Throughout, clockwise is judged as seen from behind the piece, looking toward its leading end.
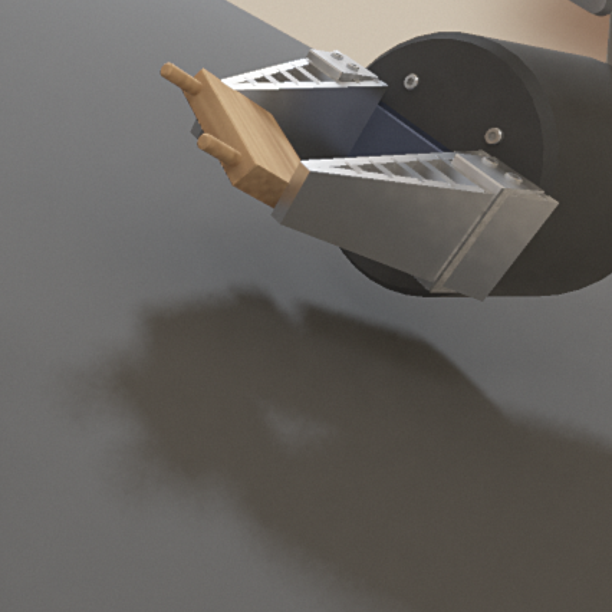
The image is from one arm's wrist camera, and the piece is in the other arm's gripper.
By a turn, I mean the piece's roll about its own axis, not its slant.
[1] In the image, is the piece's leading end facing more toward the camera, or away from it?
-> Toward

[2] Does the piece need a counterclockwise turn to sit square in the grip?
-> No
